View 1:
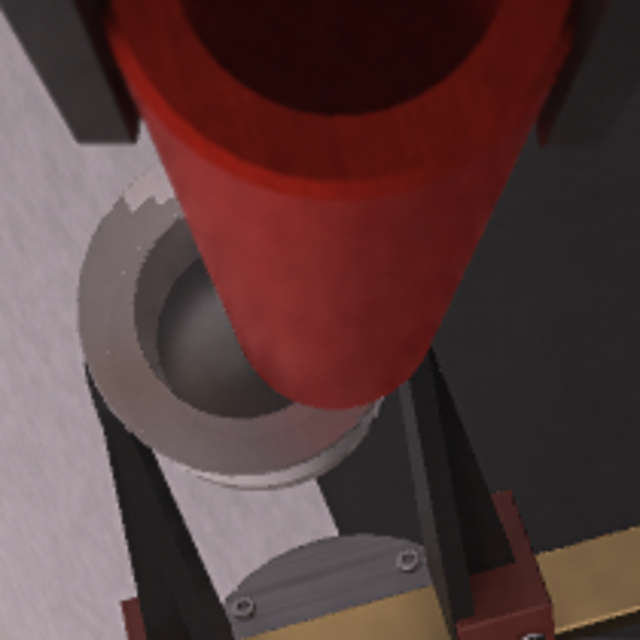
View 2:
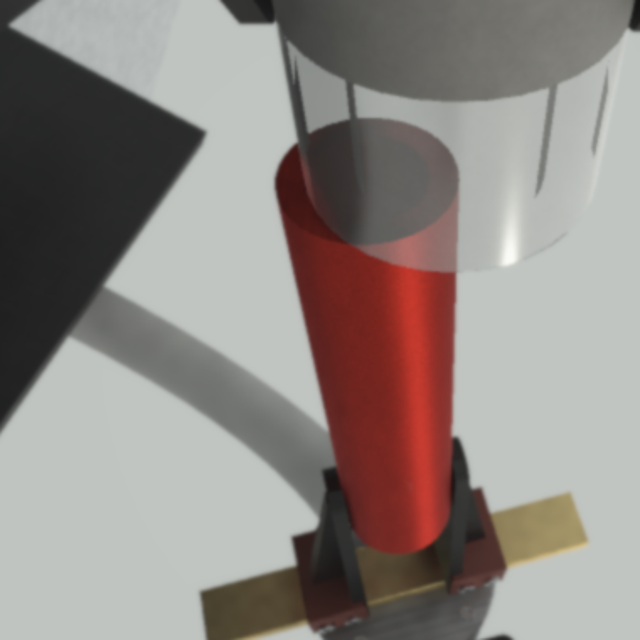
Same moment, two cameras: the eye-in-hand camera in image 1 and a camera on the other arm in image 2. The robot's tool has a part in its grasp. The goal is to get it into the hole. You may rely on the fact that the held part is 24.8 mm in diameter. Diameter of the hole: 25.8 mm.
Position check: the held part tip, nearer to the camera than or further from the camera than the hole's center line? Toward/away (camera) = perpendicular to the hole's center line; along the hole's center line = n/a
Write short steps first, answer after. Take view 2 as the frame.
Tip at (367, 177), hole at (450, 164)
Gap along the axis ≈ 0.2 mm
Pushed straight in, it lands at (367, 176)
Its miss has a component of 9.6 px nearer to the camera
Scale that way ≈ 5.06 px/mm
Offset = 9.6 / 5.06 = 1.9 mm
Answer: Nearer
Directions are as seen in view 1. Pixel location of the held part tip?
(335, 304)
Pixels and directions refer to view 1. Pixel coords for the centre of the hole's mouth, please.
(240, 309)
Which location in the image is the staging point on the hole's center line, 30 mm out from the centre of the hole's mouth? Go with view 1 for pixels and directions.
(221, 258)
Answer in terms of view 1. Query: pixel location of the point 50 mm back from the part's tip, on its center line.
(336, 204)
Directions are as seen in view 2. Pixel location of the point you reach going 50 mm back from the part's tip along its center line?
(386, 381)
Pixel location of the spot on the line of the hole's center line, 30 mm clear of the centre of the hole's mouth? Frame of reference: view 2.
(448, 302)
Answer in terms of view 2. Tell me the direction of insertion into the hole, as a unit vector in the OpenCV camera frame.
[0.02, -0.58, -0.82]
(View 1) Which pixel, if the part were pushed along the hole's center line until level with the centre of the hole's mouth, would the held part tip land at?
(335, 305)
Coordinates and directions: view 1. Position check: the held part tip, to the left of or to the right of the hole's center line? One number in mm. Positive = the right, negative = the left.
11.4
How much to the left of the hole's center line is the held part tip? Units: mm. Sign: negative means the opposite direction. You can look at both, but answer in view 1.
-11.4
